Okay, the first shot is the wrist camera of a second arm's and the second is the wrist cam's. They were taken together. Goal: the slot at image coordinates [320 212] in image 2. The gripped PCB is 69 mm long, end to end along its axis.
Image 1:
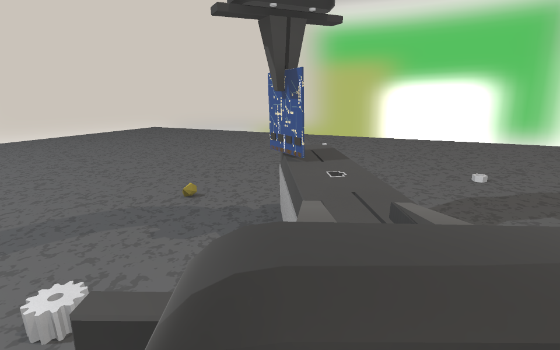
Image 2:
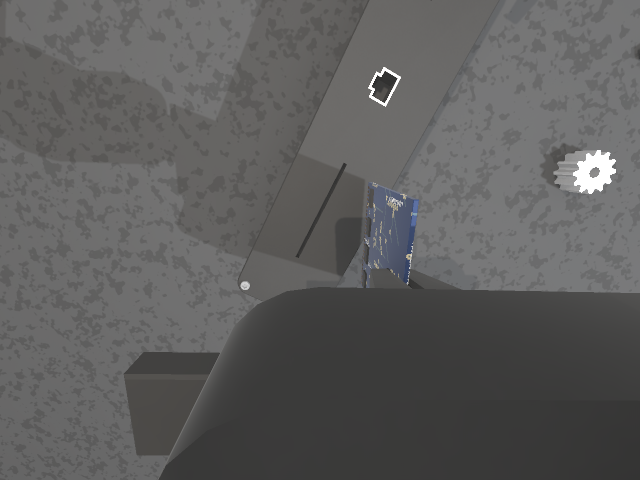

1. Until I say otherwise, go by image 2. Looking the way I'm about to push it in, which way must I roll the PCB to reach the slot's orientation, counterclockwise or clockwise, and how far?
Clockwise, 25°.
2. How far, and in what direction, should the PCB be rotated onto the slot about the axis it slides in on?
25 degrees clockwise
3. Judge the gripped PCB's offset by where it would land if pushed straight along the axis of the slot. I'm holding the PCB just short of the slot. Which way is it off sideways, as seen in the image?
Right.
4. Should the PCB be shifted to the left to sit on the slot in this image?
Yes
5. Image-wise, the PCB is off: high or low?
Low
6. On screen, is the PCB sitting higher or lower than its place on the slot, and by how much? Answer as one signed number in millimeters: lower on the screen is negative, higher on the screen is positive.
-12.0 mm
